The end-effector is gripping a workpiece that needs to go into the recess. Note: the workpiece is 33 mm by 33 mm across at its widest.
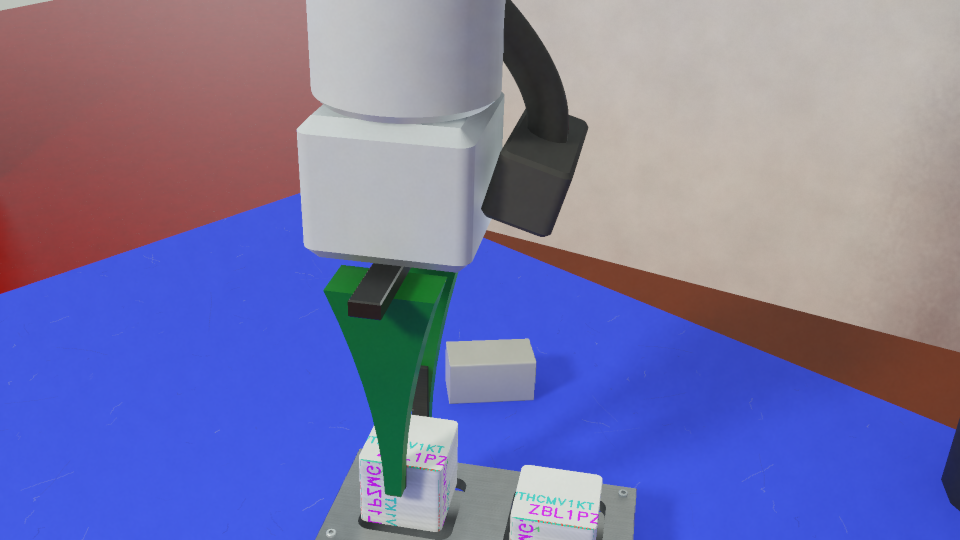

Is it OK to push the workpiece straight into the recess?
Yes. It's lined up and straight, so guide it straight in.
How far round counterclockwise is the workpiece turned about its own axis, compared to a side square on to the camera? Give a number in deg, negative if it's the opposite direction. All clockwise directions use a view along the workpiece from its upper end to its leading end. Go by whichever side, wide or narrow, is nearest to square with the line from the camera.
-14.8
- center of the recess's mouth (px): [413, 502]
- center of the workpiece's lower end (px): [410, 499]
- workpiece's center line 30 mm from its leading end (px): [409, 440]
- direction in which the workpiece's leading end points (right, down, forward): [-0.03, 0.89, 0.46]
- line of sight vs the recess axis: 49.2°
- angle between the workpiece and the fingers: 0.0°
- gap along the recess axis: 1 mm
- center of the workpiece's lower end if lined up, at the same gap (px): [413, 500]
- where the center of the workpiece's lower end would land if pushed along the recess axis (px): [410, 502]
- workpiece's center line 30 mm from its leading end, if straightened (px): [409, 440]
